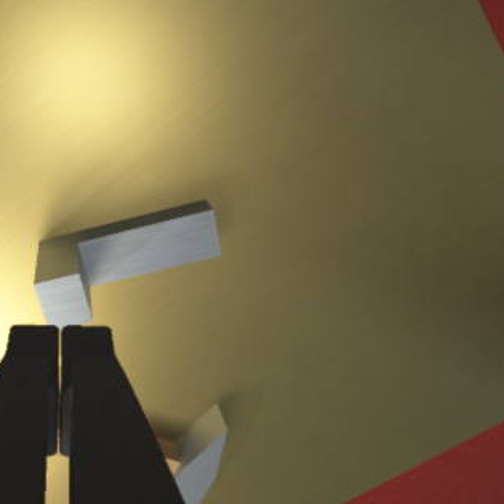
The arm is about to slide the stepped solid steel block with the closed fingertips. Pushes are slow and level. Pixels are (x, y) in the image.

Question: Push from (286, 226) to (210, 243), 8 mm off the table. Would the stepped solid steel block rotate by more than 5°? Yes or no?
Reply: No
